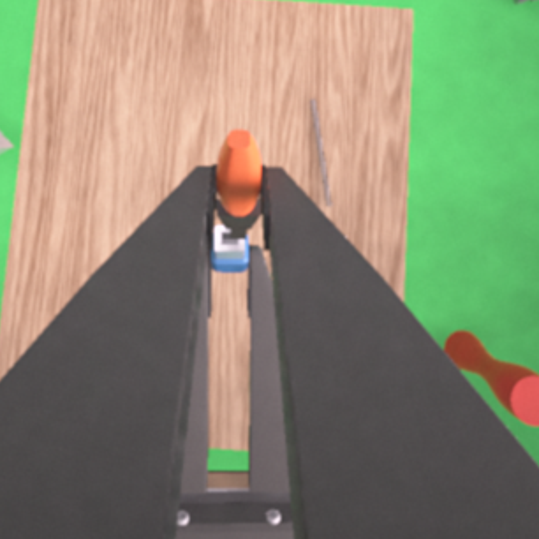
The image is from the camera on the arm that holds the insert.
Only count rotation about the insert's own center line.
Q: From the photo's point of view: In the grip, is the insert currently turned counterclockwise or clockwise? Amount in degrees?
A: 0 degrees
